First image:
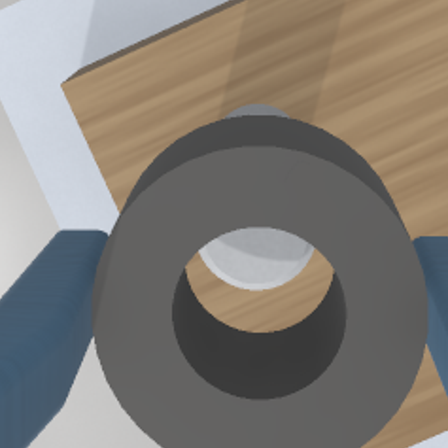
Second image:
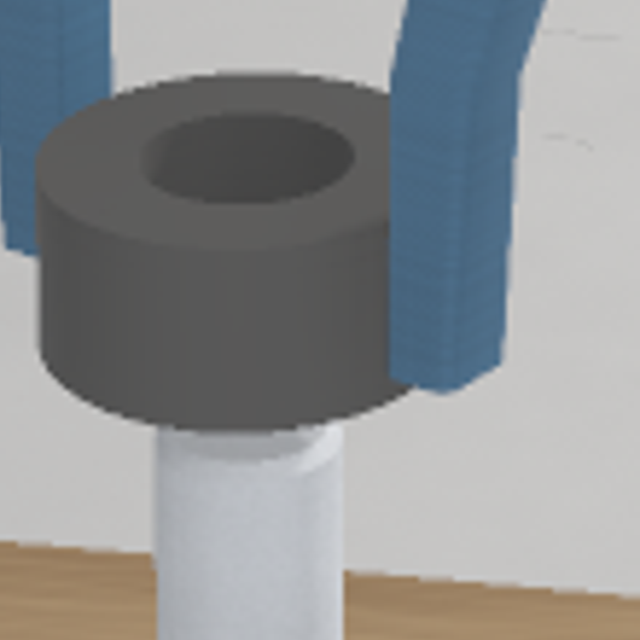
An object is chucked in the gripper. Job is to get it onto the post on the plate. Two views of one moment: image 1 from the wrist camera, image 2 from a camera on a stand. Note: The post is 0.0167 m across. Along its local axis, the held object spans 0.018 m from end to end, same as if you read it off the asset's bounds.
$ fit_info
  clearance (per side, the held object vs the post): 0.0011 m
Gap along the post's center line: 8.1 mm
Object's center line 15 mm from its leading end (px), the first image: (259, 304)
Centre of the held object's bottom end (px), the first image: (259, 258)
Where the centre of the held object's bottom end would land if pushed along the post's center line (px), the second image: (248, 419)
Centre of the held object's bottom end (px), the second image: (248, 338)
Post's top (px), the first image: (255, 231)
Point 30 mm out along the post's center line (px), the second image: (244, 117)
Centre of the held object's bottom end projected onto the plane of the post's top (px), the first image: (259, 237)
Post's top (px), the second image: (248, 424)
